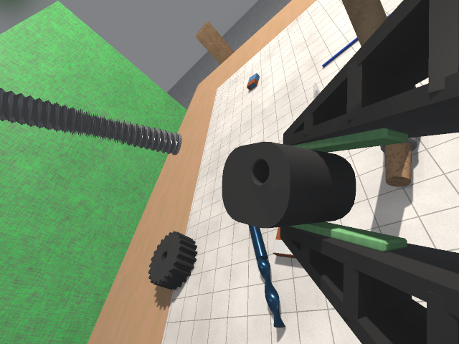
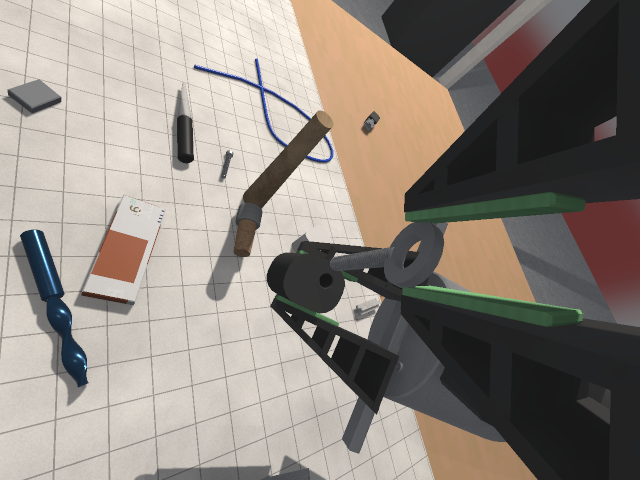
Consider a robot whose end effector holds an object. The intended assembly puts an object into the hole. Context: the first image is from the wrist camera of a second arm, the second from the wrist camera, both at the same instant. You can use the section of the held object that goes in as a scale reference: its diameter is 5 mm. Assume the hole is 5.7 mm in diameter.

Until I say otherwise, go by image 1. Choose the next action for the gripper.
Swing the object's back end 5° toward the bottom of the picture and 4° nearer to the camera, pivoting on its tip. Shift the object 4.1 mm toward the bottom of the picture and 7.9 mm nearer to the camera. Then guide it straight in.
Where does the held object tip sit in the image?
(177, 144)
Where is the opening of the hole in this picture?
(259, 171)
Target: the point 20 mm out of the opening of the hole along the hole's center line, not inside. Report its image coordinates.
(178, 165)
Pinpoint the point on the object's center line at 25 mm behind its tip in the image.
(28, 110)
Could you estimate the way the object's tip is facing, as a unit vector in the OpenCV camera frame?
[0.84, 0.15, 0.52]
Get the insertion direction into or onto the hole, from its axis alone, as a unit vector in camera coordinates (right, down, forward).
[0.82, 0.05, 0.57]
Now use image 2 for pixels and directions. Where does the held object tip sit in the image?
(336, 263)
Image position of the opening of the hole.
(326, 280)
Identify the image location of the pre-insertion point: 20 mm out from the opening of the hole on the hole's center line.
(350, 287)
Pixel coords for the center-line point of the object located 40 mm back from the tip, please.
(413, 253)
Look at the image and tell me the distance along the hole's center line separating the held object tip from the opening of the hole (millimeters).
17.5 mm
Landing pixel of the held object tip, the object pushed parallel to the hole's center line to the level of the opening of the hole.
(316, 261)
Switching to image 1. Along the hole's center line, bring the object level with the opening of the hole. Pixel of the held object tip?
(241, 153)
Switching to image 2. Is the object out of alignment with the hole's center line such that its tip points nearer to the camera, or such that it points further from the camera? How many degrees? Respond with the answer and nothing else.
further, 1°
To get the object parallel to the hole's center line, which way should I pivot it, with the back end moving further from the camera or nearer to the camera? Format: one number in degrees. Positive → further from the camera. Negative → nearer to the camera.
+1
